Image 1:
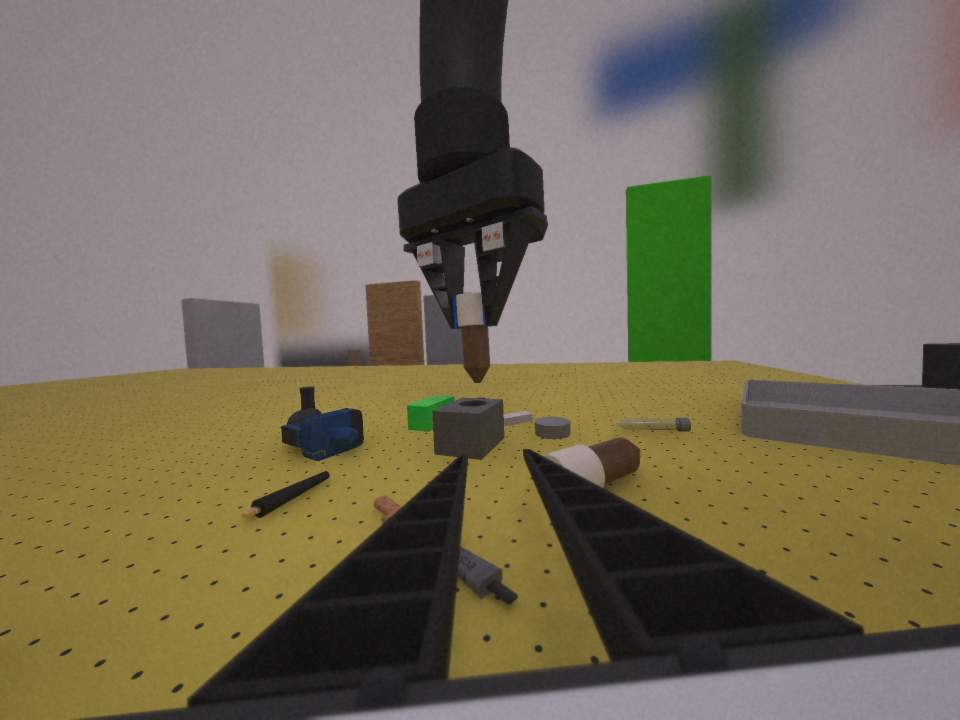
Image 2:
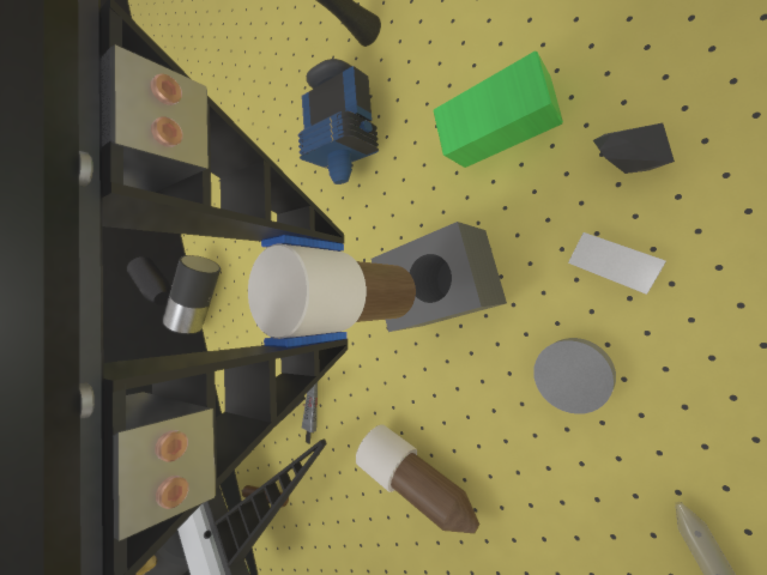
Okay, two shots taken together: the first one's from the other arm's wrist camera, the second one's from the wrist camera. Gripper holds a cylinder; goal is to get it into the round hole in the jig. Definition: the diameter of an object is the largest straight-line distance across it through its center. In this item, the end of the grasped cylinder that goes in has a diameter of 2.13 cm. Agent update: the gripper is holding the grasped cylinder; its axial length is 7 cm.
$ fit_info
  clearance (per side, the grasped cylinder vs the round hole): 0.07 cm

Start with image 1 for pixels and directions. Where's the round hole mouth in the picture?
(472,403)

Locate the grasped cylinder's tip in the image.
(477,382)

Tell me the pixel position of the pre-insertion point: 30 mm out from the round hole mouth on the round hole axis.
(471,366)

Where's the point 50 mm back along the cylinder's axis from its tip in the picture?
(474,319)

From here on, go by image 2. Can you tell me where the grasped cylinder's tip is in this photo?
(409,291)

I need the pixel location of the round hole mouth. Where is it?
(429,278)

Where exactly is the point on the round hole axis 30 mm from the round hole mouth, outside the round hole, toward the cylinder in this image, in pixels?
(392,277)

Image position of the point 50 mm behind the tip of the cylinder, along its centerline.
(325,291)

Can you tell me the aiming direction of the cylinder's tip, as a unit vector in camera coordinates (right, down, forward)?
[0.59, 0.01, 0.81]

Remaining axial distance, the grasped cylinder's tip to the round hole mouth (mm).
17.4 mm

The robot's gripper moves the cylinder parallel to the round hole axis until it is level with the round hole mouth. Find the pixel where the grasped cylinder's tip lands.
(430,291)

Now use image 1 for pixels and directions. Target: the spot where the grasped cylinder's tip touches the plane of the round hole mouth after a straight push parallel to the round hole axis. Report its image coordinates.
(478,404)

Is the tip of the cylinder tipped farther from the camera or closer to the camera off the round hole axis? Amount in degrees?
Closer, 1°

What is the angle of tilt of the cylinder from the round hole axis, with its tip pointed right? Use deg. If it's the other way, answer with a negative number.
1

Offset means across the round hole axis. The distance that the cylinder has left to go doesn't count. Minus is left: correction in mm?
-4.7 mm

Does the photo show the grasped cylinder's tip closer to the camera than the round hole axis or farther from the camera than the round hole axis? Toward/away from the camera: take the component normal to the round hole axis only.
Closer

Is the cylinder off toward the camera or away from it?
toward
